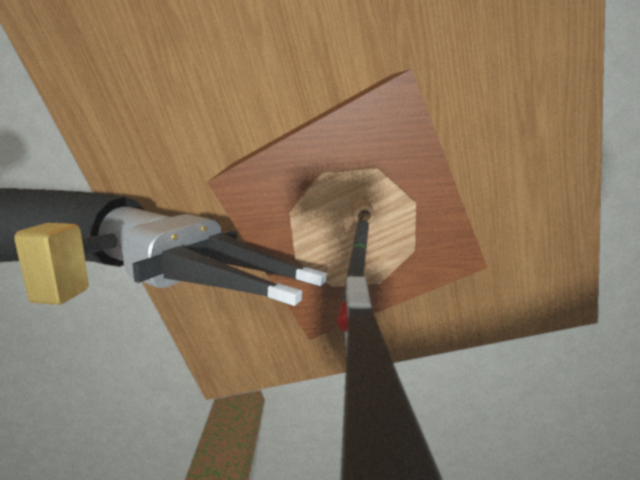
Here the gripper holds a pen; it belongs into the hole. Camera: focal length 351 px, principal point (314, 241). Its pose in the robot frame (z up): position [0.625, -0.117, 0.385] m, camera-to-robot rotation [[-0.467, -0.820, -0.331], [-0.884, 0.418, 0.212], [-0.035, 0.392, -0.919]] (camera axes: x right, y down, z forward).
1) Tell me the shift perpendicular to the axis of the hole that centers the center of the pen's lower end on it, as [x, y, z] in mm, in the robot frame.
[1.0, -0.7, 0.0]

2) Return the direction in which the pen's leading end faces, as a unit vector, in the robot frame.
[-0.07, -0.13, -0.99]

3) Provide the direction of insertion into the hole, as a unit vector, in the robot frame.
[0.00, 0.00, -1.00]

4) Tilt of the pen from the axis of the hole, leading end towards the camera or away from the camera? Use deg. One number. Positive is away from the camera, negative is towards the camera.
3

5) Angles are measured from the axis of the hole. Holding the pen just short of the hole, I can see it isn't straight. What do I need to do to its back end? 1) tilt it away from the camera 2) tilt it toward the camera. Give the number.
1

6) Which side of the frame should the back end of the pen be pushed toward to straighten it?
Right

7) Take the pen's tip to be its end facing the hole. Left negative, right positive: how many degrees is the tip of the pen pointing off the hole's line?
8°

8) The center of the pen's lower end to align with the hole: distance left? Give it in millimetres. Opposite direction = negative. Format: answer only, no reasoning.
-0.5
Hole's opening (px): (364, 215)
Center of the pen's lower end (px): (364, 217)
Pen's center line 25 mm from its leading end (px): (362, 229)
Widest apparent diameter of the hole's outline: 13 px
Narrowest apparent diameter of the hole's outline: 12 px
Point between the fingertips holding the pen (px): (354, 303)
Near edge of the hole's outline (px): (362, 210)
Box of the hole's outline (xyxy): [357, 209, 370, 221]
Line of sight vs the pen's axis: 19 degrees
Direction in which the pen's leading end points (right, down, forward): [0.18, -0.38, 0.91]
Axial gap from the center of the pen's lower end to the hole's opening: 1.4 mm
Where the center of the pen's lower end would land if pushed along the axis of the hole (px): (364, 217)
